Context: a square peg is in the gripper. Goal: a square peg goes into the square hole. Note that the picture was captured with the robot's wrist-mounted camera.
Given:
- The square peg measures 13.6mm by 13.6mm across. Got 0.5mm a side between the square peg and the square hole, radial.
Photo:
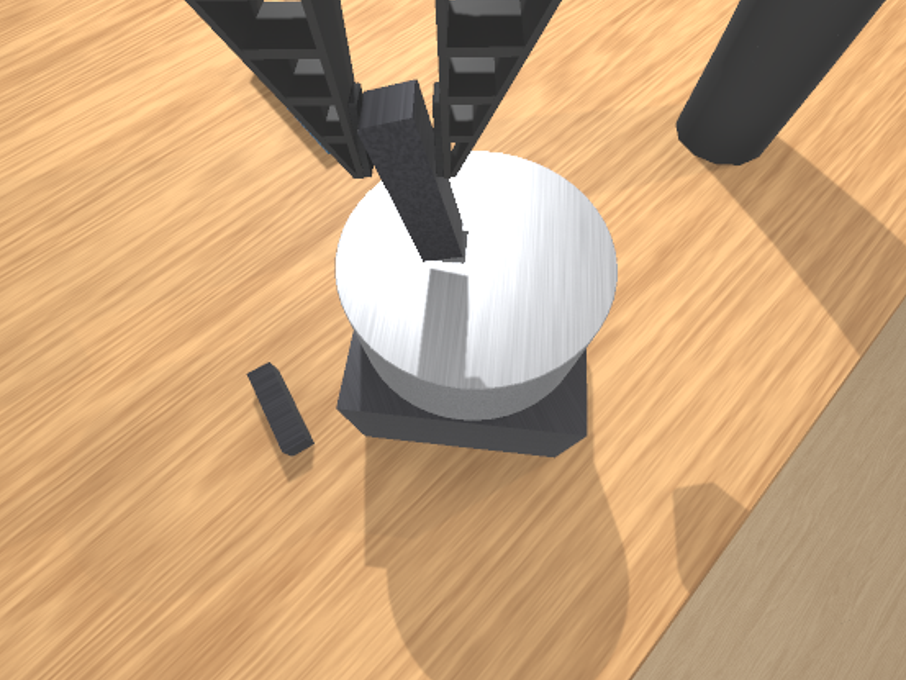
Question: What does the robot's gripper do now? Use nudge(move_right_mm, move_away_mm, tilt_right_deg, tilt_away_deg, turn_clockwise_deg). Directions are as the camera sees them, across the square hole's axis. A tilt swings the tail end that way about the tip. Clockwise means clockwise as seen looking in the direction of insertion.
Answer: nudge(1.2, 6.8, 13, -2, 5)

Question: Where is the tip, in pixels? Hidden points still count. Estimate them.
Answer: [443, 243]

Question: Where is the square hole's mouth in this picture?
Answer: [446, 245]

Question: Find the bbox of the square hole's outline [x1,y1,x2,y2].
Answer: [424, 227, 468, 263]

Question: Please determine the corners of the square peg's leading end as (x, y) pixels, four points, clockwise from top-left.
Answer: [426, 230], [462, 225], [461, 256], [424, 261]

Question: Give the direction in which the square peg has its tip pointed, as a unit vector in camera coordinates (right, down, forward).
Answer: [0.24, 0.39, 0.89]

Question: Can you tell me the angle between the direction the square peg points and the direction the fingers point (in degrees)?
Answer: 13

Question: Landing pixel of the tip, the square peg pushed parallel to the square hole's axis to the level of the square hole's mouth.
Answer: [444, 261]

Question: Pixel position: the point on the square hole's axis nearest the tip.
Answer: [446, 227]
